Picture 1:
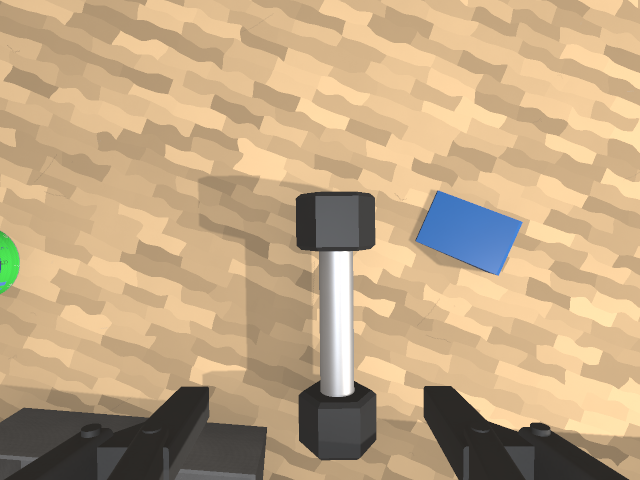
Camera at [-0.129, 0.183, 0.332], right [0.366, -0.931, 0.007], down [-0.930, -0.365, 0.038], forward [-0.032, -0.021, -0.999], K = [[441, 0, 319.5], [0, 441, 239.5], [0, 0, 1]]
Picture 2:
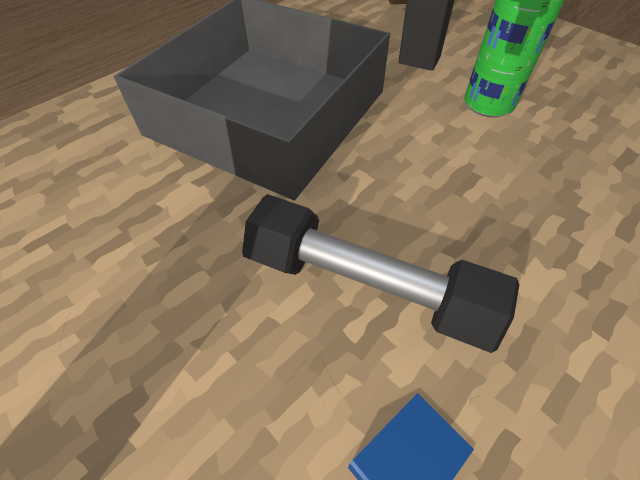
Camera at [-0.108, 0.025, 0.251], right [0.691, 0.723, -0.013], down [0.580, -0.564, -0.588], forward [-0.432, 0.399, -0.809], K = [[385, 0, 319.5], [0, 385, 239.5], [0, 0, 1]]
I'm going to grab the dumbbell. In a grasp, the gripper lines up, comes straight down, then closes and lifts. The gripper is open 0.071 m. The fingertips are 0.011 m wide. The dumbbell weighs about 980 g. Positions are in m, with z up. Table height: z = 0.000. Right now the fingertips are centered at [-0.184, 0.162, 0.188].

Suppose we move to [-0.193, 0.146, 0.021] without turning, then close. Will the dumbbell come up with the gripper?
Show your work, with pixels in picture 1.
Open fingertips: [283, 327] and [383, 326]
Their height above the table: 0.021 m
Way in: clear.
The fingers overlap it by 0.014 m from their tips.
Width at the pads: 0.023 m
Once gripped, the pads press on it head-on.
Weight: about 980 g
Center of mass: [336, 320], 0.005 m horizontally from the middle of where it's gripped
The pads can hold that.
Answer: Yes
